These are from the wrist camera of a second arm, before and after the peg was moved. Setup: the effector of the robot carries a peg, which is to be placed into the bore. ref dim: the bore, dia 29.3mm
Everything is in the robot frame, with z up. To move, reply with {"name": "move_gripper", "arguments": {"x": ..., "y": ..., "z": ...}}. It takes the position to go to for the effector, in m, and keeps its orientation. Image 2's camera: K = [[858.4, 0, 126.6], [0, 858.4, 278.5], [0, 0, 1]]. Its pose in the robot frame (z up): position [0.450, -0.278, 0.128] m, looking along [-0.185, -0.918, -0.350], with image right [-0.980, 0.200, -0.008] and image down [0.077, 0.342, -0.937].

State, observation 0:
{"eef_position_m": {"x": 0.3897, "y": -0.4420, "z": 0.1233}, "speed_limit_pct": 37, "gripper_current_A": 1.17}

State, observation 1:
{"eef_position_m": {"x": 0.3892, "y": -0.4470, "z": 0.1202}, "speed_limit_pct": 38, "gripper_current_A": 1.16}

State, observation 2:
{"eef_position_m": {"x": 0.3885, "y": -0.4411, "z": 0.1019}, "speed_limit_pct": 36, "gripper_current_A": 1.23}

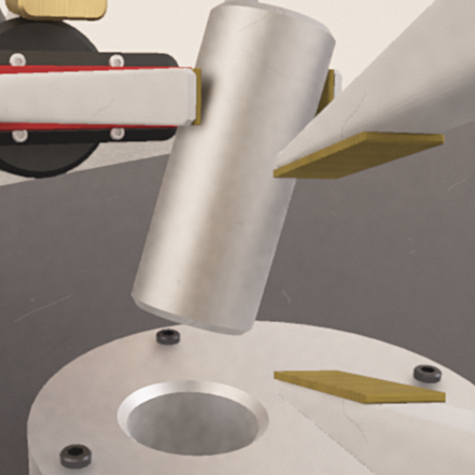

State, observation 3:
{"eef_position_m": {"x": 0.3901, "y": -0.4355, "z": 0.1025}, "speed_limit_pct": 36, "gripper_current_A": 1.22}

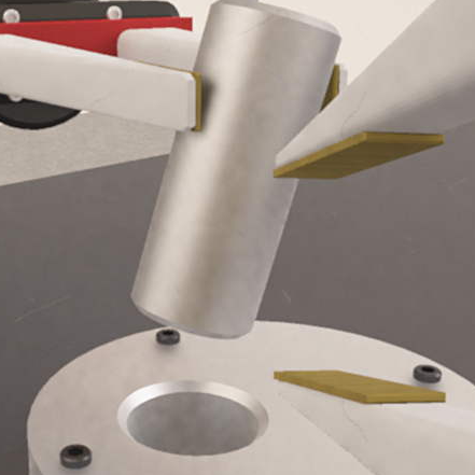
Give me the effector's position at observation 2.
{"x": 0.3885, "y": -0.4411, "z": 0.1019}
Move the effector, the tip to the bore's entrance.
{"name": "move_gripper", "arguments": {"x": 0.3888, "y": -0.4359, "z": 0.0791}}
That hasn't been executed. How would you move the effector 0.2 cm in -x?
{"name": "move_gripper", "arguments": {"x": 0.3881, "y": -0.4355, "z": 0.1025}}
